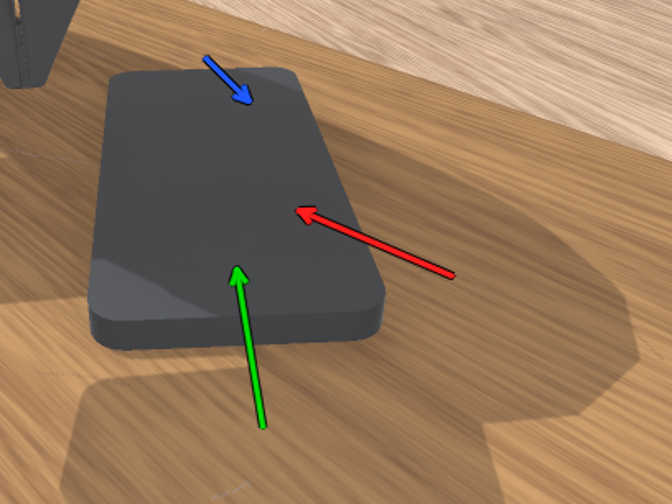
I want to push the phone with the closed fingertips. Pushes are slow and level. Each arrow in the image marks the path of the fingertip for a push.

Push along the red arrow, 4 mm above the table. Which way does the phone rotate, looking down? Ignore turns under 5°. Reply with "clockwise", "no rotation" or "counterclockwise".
clockwise
